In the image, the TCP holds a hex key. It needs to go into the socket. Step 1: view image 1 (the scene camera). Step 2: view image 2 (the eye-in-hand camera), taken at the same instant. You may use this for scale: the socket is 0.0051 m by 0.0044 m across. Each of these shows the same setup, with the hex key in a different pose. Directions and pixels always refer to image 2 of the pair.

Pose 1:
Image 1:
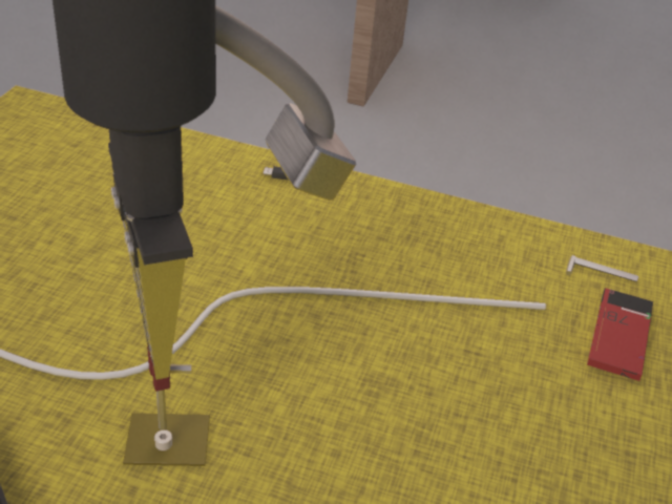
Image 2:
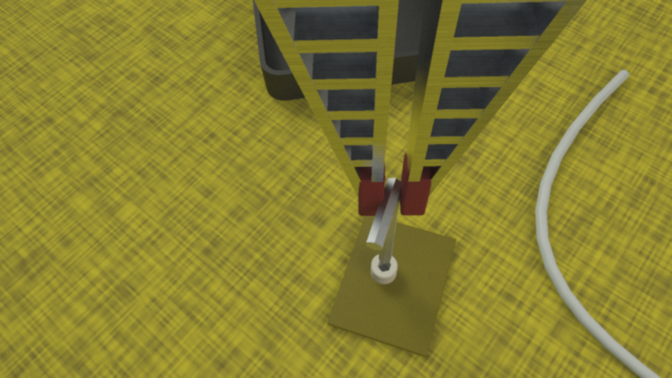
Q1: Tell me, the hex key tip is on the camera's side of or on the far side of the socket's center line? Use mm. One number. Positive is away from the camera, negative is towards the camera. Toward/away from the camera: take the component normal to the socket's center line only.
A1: 0
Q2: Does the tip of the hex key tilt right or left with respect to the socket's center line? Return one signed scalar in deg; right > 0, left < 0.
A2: 0
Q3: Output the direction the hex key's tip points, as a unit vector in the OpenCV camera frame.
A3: [0.04, 0.49, 0.87]

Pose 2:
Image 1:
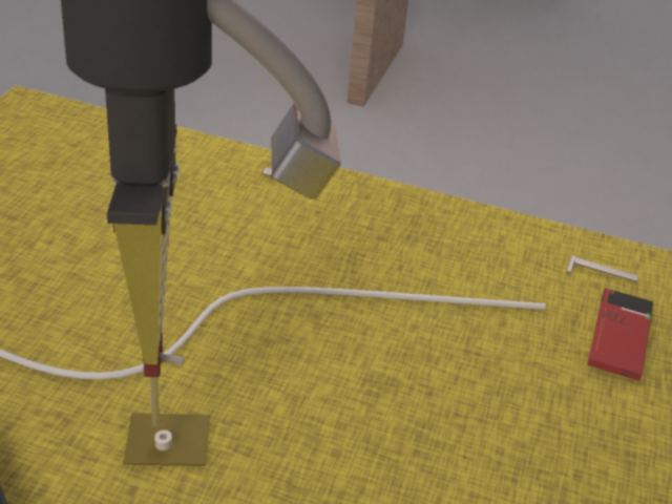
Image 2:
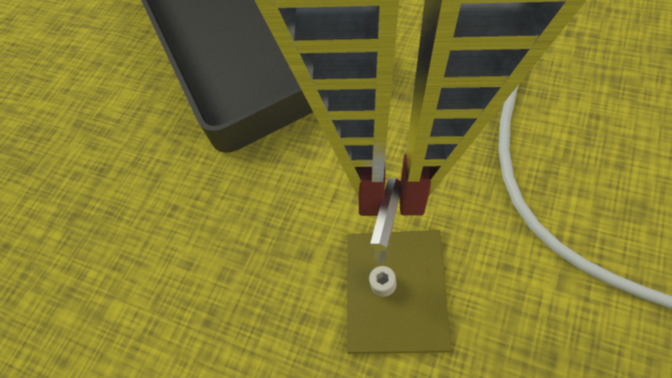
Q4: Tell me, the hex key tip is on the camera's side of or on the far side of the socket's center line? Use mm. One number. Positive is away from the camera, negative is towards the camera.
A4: 4
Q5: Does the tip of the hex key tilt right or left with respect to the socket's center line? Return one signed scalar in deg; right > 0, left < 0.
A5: -8
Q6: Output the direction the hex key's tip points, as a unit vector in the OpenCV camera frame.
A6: [0.00, 0.49, 0.87]
